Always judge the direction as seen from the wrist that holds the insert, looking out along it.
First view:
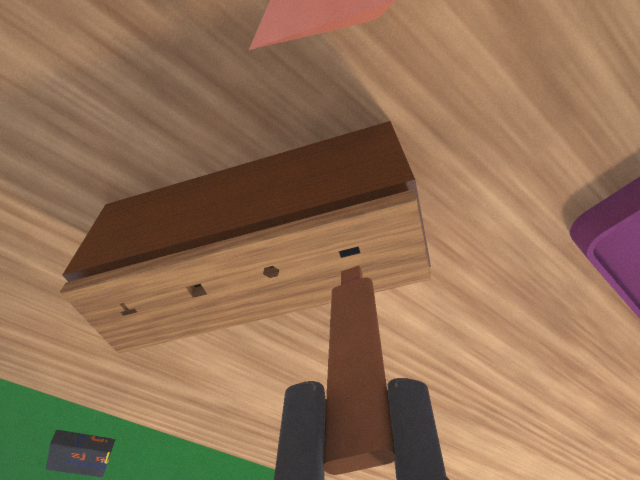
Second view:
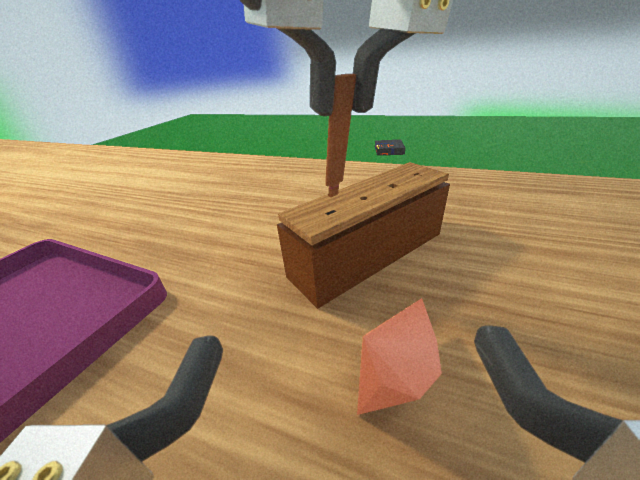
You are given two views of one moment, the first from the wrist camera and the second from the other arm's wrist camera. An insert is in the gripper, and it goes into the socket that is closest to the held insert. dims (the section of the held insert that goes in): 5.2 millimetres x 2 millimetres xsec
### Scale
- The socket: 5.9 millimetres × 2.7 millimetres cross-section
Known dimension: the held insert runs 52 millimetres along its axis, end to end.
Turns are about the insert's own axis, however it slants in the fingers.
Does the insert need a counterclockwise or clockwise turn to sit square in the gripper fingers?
Clockwise
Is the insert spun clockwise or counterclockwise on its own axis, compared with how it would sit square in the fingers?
Counterclockwise
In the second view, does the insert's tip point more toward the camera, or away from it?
Away
